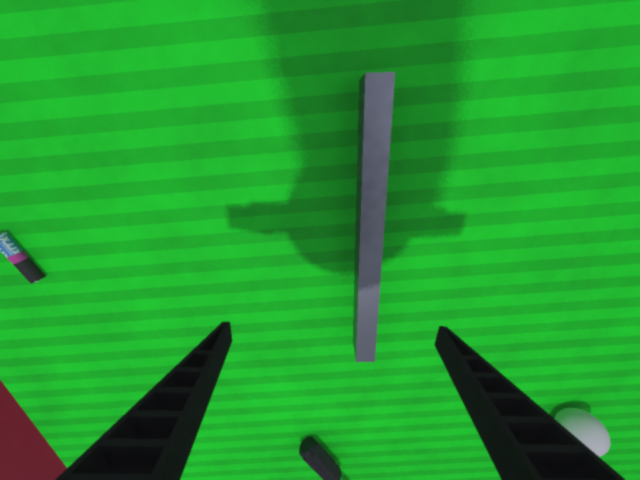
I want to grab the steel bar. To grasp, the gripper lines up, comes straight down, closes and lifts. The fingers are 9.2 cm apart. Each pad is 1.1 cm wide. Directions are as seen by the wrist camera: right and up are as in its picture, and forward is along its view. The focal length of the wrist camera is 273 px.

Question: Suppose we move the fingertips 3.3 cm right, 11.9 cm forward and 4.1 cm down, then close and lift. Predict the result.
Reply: It swings in the fingers, since they grip too far from its center of mass.
